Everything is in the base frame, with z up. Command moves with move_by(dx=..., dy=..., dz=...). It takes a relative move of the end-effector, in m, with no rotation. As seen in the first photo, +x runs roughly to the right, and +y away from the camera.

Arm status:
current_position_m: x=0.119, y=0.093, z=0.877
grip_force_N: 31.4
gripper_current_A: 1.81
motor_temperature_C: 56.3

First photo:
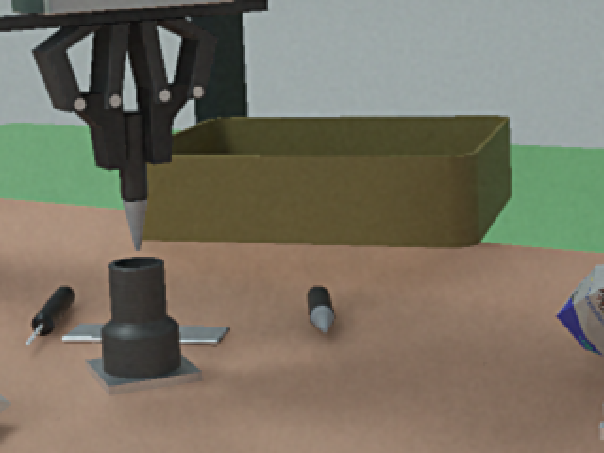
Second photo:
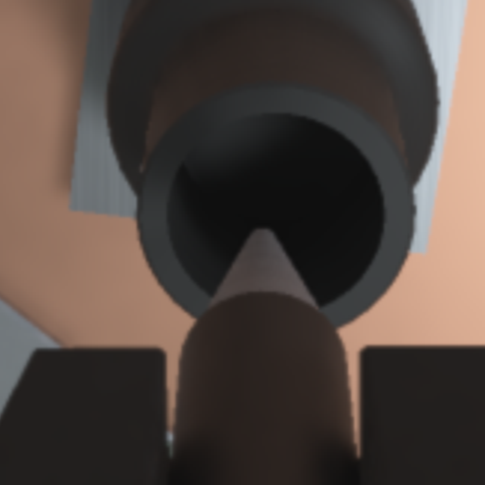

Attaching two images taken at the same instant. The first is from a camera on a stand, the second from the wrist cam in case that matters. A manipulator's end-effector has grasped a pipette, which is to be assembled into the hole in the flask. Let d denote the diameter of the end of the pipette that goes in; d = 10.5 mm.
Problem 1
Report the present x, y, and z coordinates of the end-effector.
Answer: x=0.119, y=0.093, z=0.877
